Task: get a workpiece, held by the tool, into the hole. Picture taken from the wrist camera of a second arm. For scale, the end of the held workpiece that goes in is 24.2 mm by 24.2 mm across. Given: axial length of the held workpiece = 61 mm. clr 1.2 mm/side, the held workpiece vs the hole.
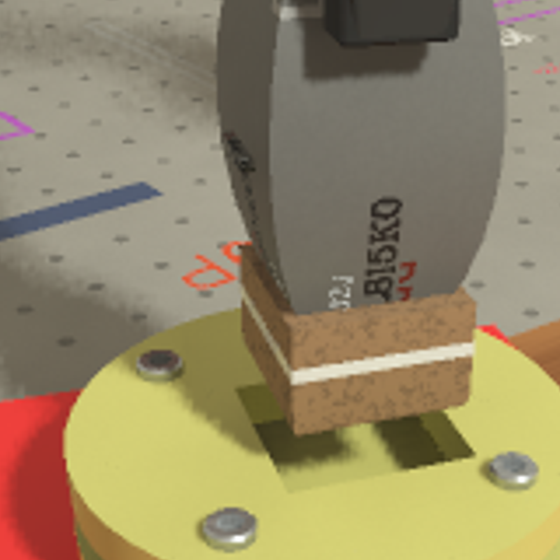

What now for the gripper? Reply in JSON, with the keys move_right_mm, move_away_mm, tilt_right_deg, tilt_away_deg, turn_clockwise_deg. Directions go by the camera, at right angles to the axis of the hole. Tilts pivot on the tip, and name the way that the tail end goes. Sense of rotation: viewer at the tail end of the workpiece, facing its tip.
{"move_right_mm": 0.0, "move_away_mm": 0.0, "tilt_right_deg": 0, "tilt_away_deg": 0, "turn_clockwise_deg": 0}
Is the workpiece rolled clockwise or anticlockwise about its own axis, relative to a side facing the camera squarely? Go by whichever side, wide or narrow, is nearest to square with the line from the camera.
Anticlockwise
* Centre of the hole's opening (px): x=352, y=421
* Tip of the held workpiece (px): x=352, y=376
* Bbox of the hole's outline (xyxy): [234, 359, 477, 493]
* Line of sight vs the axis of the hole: 56 deg
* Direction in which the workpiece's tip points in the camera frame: [-0.06, 0.82, 0.57]
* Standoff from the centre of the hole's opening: 7.4 mm
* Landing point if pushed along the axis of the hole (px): x=352, y=421
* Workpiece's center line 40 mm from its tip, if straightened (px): x=357, y=89
